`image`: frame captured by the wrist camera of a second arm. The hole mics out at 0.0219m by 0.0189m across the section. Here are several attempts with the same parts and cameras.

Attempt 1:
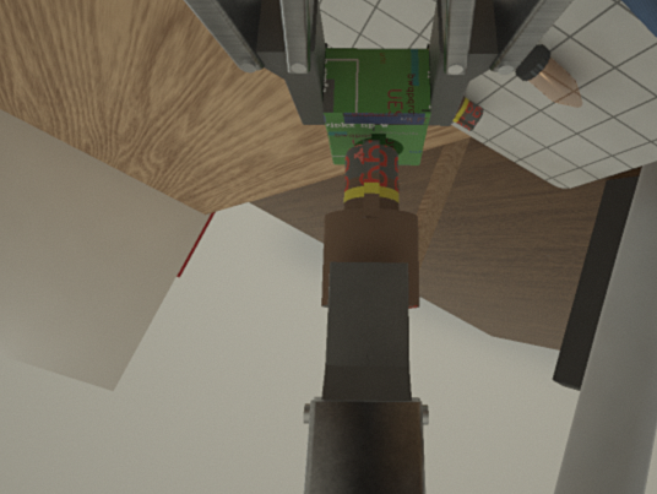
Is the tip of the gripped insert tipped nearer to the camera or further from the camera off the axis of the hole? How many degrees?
2 degrees nearer
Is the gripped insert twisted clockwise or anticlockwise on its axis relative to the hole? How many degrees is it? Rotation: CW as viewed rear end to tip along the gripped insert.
1 degree clockwise
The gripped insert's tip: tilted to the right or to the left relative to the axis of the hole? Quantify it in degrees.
0 degrees
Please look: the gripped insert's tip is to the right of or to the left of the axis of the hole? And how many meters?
0.0024 m left

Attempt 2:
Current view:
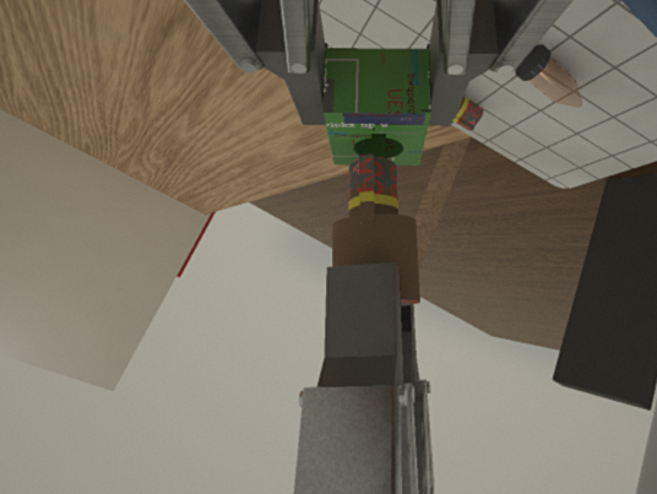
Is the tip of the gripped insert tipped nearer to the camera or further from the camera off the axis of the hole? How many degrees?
0 degrees
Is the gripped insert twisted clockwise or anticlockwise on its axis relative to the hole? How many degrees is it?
12 degrees anticlockwise
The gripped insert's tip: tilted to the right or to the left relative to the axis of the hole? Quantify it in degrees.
2 degrees left
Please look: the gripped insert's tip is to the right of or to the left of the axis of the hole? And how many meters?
0.0022 m left
